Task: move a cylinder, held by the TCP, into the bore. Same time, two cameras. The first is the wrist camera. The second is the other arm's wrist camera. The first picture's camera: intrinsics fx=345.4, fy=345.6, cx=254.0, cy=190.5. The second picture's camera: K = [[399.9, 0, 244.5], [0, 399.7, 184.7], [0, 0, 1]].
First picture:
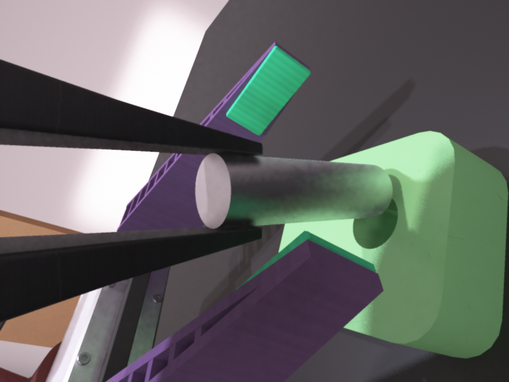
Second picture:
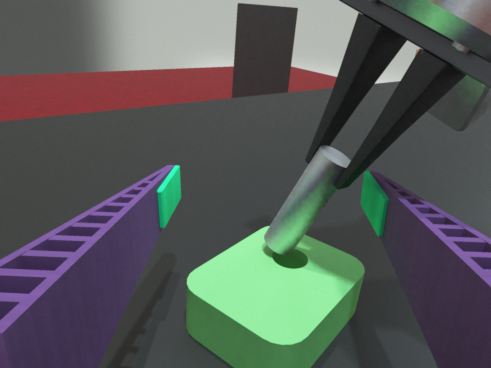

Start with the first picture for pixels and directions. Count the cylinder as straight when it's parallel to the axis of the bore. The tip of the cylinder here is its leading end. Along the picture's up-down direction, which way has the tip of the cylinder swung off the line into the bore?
Upward
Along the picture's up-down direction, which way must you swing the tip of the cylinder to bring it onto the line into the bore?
Downward
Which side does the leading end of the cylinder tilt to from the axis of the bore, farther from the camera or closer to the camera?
farther
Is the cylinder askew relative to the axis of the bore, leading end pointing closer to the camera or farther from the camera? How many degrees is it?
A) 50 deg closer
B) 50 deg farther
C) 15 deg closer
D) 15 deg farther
D
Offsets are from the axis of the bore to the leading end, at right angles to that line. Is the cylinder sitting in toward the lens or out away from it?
out
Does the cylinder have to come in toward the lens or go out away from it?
in
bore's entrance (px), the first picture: (373, 220)
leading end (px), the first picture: (368, 190)
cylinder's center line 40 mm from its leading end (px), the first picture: (247, 190)
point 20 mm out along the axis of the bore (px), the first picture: (317, 196)
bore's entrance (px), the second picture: (290, 257)
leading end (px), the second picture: (278, 242)
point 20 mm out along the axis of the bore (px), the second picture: (296, 218)
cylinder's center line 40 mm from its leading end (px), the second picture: (325, 173)
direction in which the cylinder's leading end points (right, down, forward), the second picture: [-0.42, 0.76, 0.49]
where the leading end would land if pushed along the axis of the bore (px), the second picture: (277, 250)
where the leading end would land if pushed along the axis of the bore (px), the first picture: (379, 195)
